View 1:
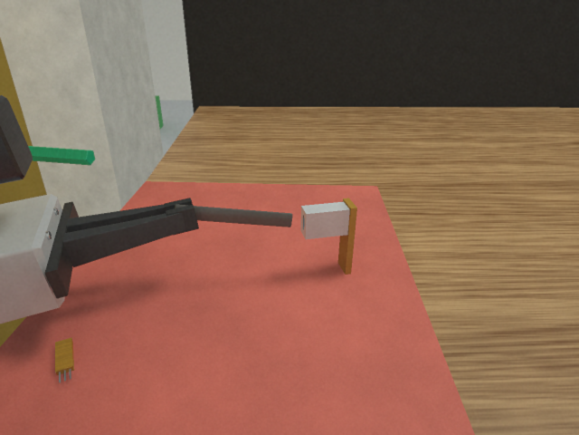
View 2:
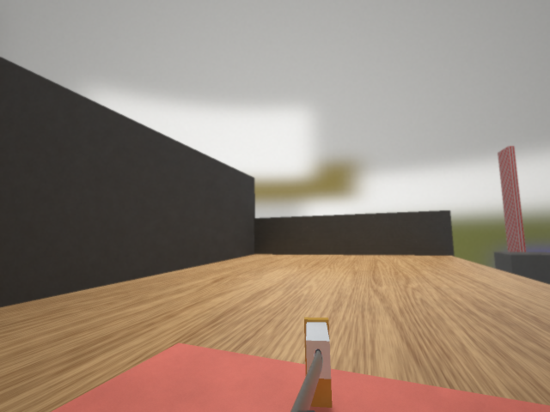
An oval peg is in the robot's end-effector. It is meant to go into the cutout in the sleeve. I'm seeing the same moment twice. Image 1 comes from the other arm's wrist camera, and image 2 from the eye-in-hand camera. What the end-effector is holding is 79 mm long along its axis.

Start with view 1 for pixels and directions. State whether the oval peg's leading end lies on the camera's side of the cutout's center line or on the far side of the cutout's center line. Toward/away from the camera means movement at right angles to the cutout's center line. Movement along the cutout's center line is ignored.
camera's side

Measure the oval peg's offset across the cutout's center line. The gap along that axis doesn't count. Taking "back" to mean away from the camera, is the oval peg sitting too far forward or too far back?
too far forward

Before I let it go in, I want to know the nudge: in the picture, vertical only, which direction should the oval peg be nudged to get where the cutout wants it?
Down

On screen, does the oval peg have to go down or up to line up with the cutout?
Down

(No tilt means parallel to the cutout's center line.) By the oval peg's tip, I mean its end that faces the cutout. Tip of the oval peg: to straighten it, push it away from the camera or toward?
Away

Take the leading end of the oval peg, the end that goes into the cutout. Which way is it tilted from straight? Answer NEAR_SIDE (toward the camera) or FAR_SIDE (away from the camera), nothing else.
NEAR_SIDE

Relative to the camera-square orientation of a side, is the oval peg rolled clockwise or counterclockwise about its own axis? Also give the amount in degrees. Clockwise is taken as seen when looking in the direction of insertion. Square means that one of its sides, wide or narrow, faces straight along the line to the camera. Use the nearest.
Can't tell exactly from this view: somewhere between 50° clockwise and 19° clockwise. I'd look again from closer, or from another side.

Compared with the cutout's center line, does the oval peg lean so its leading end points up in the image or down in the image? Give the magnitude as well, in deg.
down, 10°

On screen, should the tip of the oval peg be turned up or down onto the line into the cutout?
up
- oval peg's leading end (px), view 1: [291, 220]
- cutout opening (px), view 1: [303, 222]
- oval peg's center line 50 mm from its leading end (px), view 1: [218, 214]
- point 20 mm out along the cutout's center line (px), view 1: [275, 225]
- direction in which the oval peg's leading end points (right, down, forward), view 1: [0.99, 0.07, 0.14]
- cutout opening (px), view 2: [318, 359]
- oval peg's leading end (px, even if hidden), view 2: [318, 361]
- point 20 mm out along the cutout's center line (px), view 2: [319, 378]
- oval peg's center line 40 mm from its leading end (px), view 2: [305, 396]
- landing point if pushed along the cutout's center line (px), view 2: [318, 354]
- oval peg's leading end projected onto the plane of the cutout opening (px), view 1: [303, 219]
